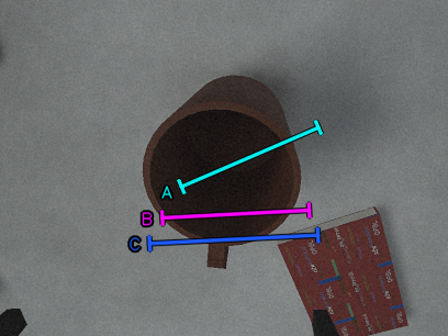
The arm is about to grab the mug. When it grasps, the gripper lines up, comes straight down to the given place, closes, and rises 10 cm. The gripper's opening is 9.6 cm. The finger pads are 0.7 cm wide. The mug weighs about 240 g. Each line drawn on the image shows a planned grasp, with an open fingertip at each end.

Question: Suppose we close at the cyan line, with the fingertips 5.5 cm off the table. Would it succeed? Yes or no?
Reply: Yes
